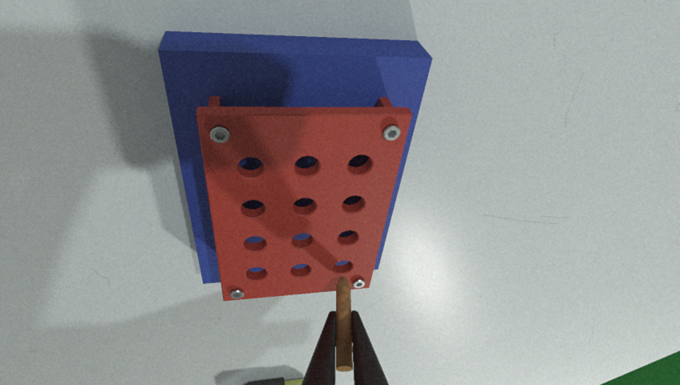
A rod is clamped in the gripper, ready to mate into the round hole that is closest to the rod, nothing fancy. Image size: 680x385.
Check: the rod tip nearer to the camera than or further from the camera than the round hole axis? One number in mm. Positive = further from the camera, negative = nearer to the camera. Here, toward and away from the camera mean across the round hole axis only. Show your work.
Leading end at (343, 278), round hole at (343, 267)
Gap along the axis ≈ 1.6 mm
Pushed straight in, it lands at (342, 274)
Its miss has a component of 7.1 px further from the camera
Scale that way ≈ 1.55 px/mm
Offset = 7.1 / 1.55 = 4.6 mm
So: 4.6

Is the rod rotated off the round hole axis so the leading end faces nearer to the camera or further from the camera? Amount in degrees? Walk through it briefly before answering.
If it were straight, the rod would be seen about 54° from end-on
It's seen about 60° from end-on
Its back end leans 60 - 54 = 6° further from the camera, so its leading end points nearer to the camera
So: 6° nearer

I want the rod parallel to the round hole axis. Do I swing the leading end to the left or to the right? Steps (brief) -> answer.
Leading end at (343, 278)
30 mm back along its center line: (344, 356)
If it were straight, that would be at (359, 350)
The difference has a component of 16.5 px to the left
At about 2.95 px/mm, that's 16.5 / 2.95 = 5.6 mm
Its back end leans asin(5.6 / 30) = 11° that way, so its leading end points to the right
So: Left
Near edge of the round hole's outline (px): (341, 261)
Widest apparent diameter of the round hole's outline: 20 px
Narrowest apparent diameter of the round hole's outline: 12 px
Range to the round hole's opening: 15.9 cm
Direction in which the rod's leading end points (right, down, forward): [-0.01, -0.75, 0.67]
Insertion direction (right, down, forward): [-0.18, -0.65, 0.74]
